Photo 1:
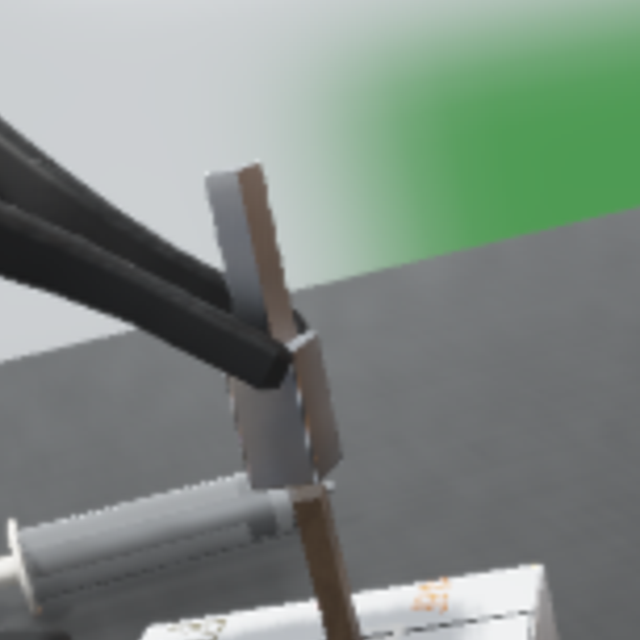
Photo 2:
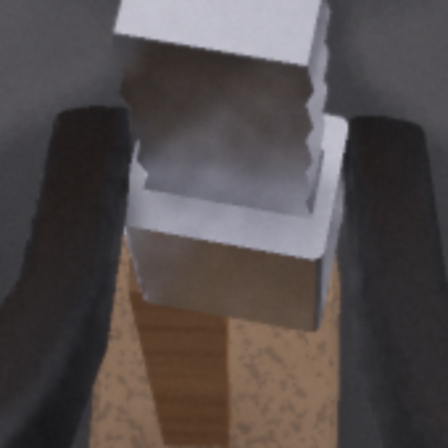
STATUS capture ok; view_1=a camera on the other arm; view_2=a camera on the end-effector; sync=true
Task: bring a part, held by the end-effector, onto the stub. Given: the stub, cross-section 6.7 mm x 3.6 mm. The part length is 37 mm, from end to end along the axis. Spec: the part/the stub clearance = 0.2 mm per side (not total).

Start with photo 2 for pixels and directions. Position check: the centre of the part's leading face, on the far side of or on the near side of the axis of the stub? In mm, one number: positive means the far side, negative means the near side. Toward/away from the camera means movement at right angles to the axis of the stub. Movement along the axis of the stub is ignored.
-0.4
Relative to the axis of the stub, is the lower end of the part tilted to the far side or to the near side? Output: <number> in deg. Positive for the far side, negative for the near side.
-2
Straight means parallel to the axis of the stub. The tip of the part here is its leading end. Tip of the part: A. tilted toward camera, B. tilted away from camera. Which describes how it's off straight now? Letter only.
A
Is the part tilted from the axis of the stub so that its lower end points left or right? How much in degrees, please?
Right, 2°
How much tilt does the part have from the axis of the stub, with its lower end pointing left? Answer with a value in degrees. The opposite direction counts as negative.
-2
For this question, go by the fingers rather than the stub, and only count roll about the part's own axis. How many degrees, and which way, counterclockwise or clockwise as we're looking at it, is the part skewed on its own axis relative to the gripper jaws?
10 degrees clockwise
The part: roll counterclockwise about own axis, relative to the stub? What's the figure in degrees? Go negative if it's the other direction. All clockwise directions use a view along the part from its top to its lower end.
-9
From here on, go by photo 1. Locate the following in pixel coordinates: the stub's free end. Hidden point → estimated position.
[308, 492]
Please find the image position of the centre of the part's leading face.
[298, 475]
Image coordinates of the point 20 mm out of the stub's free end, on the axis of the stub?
[270, 338]
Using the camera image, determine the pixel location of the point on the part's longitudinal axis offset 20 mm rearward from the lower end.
[264, 315]
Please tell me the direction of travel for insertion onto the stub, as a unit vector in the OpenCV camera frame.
[0.18, 0.90, 0.39]
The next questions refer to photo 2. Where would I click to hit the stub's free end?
[177, 268]
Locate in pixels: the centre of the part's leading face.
[243, 255]
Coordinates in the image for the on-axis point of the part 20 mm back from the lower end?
[232, 147]
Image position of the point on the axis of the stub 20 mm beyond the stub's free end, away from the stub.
[166, 174]
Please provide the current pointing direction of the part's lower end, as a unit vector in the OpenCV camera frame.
[0.02, 0.37, 0.93]
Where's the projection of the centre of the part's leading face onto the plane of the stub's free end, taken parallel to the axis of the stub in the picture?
[242, 270]
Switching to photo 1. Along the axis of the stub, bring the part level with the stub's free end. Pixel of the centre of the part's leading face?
[304, 502]
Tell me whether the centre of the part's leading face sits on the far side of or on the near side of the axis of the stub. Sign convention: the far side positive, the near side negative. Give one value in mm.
-4.4
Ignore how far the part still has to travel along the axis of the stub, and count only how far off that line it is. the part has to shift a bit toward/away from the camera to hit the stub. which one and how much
away, 4.4 mm
